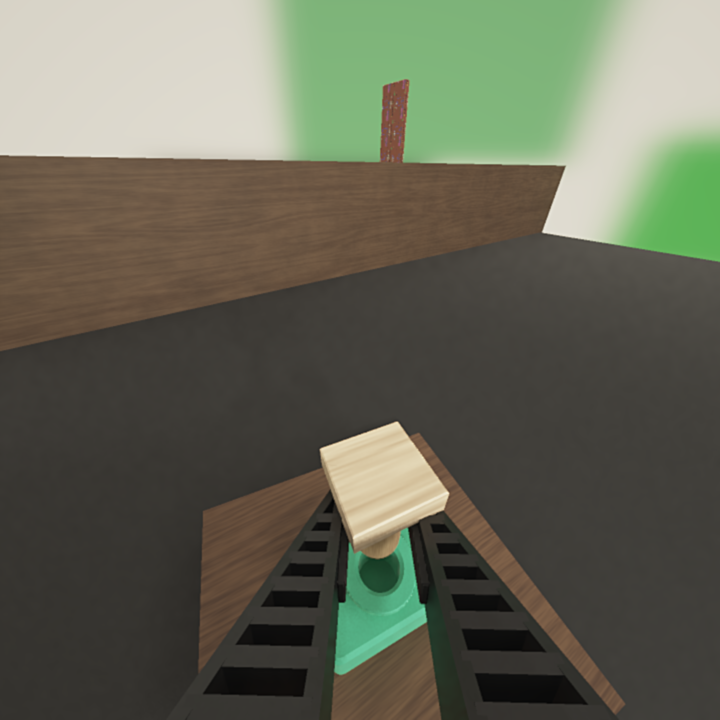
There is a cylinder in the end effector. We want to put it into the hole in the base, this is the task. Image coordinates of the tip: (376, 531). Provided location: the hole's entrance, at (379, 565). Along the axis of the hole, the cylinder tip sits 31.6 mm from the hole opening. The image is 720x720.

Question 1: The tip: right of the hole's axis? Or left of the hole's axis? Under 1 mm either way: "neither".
Left
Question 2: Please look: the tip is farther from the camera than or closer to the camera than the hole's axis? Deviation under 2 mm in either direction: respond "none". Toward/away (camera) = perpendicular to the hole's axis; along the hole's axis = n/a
none
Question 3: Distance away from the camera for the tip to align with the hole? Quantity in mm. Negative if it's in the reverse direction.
-1
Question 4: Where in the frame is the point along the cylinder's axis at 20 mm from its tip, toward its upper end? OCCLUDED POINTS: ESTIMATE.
(377, 507)
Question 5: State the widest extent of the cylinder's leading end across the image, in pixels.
51
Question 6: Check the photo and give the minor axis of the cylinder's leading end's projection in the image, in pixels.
46
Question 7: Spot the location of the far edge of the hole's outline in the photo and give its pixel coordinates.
(381, 541)
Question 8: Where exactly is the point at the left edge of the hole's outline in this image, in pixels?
(358, 560)
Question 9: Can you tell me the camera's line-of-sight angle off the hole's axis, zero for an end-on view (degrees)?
19
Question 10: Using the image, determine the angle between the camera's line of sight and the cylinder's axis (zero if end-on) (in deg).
23
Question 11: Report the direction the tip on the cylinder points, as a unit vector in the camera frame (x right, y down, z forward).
[0.01, 0.82, 0.58]
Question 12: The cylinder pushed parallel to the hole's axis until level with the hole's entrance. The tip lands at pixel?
(373, 560)
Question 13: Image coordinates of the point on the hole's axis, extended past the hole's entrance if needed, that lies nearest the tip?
(383, 535)
